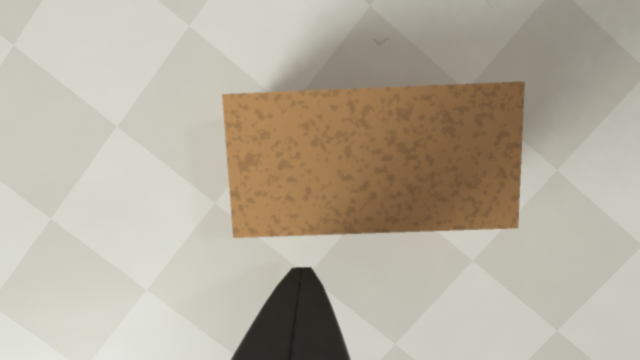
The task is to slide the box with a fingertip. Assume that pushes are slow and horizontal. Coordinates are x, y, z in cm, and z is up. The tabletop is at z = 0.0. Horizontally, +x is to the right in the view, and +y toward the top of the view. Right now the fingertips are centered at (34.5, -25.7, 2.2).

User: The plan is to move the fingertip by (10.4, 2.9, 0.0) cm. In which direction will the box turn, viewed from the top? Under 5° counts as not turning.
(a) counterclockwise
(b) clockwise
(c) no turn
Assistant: c

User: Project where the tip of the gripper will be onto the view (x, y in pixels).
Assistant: (572, 201)

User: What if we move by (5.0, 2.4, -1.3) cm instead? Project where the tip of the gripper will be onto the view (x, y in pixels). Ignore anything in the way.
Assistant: (419, 207)
